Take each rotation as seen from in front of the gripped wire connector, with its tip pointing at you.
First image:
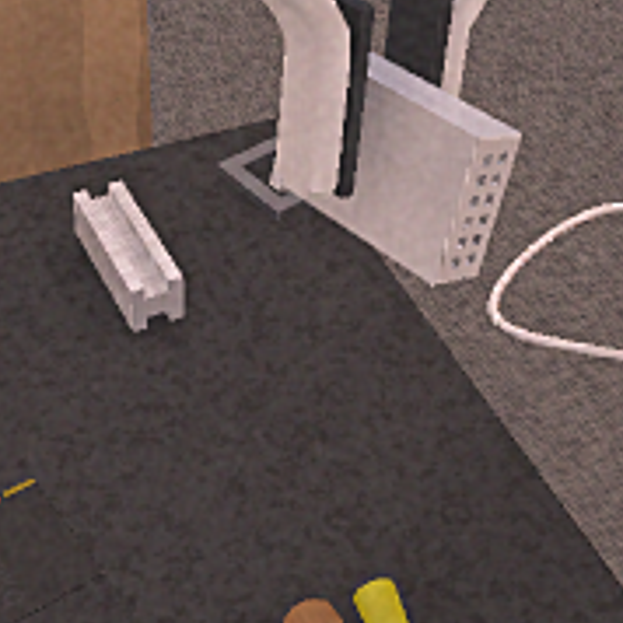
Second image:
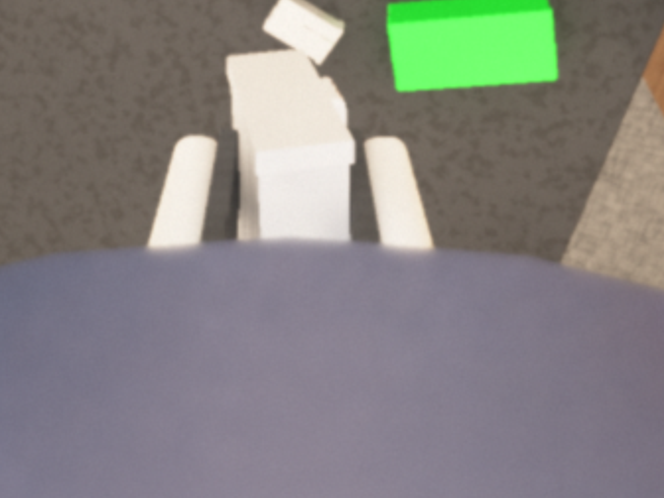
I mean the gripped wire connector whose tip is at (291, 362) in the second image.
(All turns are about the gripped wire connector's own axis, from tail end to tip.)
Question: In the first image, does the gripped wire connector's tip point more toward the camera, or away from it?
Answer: Toward

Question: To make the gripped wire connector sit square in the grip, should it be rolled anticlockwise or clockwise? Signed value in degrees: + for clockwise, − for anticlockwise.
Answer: -11

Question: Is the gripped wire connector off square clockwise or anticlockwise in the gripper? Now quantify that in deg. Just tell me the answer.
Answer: 11° clockwise
